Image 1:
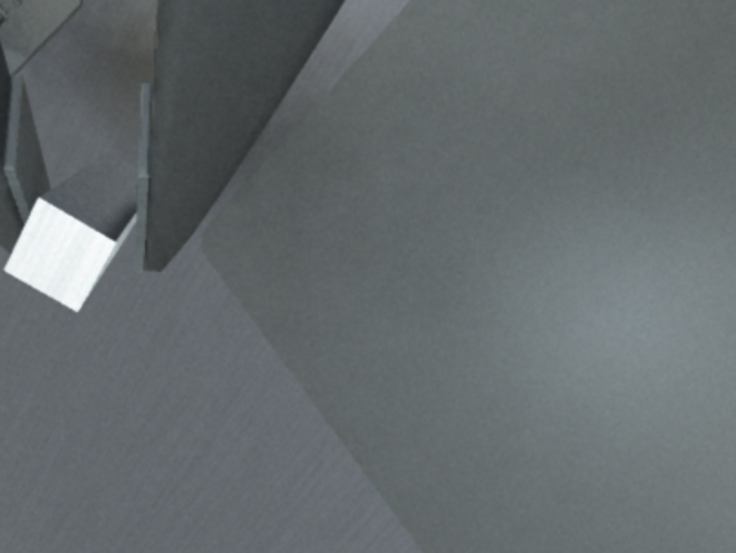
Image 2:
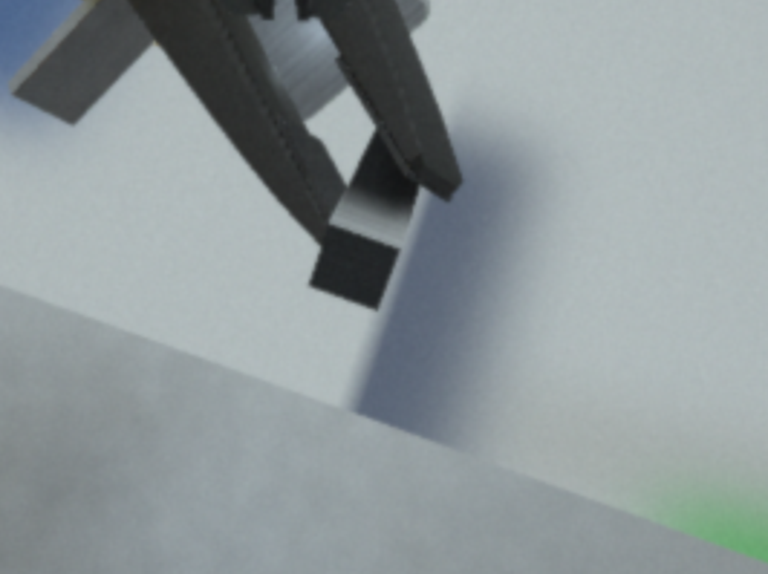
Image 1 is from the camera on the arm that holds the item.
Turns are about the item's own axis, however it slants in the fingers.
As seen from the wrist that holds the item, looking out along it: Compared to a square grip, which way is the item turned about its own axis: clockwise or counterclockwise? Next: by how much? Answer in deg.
Clockwise, 27 deg
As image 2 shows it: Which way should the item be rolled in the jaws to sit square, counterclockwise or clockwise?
Clockwise
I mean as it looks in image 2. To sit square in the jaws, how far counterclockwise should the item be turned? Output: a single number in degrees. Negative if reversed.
-27
